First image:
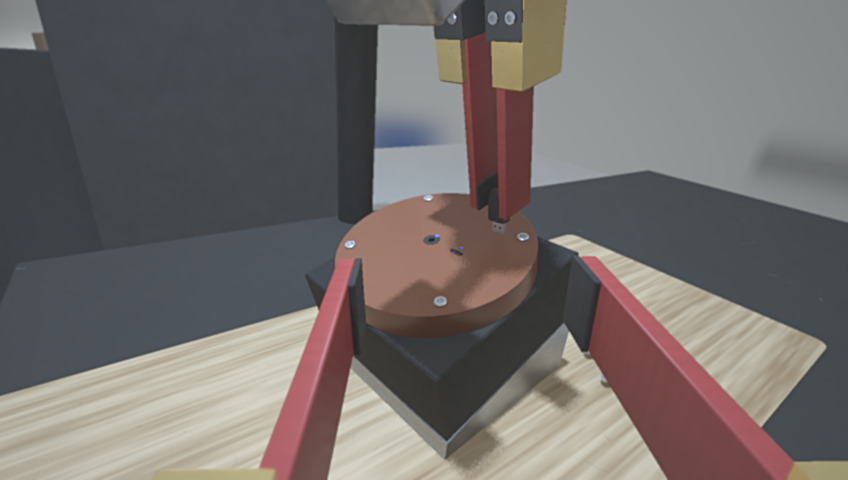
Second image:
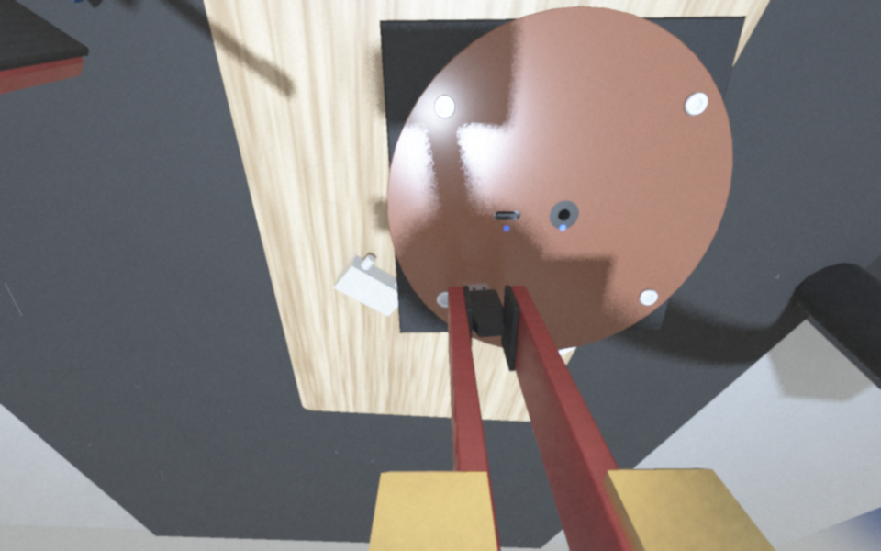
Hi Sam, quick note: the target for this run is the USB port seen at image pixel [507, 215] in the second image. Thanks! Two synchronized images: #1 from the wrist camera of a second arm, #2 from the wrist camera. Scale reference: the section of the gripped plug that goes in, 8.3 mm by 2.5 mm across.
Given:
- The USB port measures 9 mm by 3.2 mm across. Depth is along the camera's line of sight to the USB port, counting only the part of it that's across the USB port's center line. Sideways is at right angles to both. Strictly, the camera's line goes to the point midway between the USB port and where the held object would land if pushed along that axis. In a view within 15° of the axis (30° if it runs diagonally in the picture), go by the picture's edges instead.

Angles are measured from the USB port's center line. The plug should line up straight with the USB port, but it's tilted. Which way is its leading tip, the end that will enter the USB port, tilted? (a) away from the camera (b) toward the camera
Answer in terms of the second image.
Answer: b
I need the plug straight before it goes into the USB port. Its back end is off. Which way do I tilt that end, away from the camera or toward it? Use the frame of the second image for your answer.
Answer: Toward the camera.
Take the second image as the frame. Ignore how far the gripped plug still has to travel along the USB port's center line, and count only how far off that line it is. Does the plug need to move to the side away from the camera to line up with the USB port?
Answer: No
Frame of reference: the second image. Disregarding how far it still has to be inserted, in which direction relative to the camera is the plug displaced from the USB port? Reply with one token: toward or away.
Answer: away
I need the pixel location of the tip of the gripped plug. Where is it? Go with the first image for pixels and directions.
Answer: [498, 231]
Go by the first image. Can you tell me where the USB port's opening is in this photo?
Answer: [456, 252]
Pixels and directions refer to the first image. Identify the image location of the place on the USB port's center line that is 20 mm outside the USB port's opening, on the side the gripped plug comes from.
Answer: [453, 222]
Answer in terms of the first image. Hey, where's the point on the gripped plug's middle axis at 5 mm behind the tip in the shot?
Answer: [498, 223]
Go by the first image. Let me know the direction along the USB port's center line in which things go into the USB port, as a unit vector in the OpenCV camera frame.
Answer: [0.14, 0.80, 0.58]
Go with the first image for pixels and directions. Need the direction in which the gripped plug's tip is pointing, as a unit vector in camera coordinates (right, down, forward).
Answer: [0.09, 0.88, 0.46]
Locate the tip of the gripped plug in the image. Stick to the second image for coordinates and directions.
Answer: [477, 286]
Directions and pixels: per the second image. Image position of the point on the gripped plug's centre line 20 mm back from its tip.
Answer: [487, 321]
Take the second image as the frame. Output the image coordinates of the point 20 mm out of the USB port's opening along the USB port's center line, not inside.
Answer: [518, 232]
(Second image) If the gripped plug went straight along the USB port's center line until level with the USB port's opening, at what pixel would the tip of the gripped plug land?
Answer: [476, 281]
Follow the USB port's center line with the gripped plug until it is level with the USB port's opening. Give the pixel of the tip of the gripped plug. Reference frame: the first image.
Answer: [498, 237]
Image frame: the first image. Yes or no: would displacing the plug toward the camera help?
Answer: Yes
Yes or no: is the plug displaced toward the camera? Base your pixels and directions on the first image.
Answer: No
